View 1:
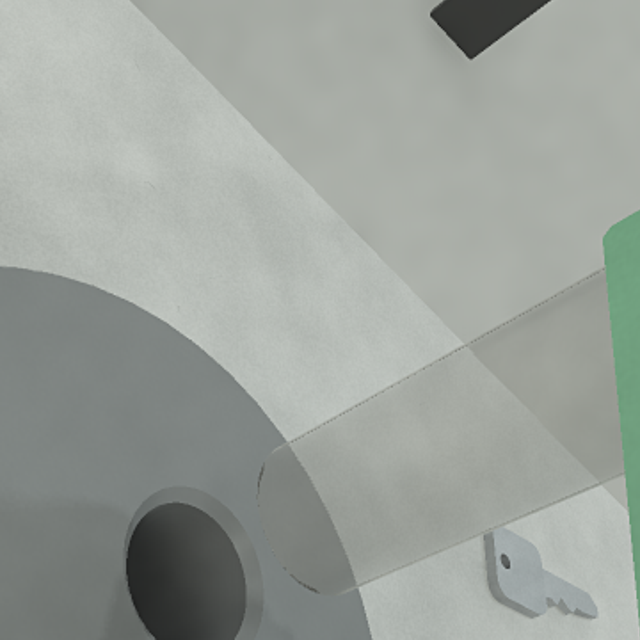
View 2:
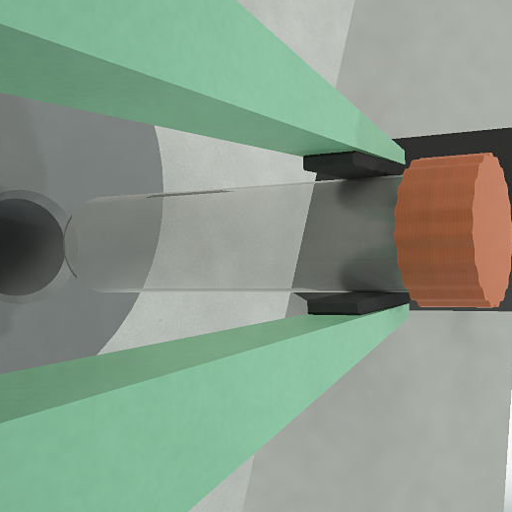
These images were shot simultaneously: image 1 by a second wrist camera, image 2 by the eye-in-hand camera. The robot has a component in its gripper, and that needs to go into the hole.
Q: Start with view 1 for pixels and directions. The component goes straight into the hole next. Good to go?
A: Yes. It's lined up and straight, so slide it straight in.
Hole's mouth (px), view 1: (196, 574)
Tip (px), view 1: (309, 518)
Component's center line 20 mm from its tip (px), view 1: (422, 463)
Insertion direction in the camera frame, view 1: [-0.66, 0.52, 0.55]
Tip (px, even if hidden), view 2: (104, 244)
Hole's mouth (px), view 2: (25, 246)
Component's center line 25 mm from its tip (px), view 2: (200, 241)
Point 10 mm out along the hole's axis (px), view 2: (57, 245)
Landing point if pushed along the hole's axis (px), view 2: (25, 247)
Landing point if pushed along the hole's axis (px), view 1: (197, 573)
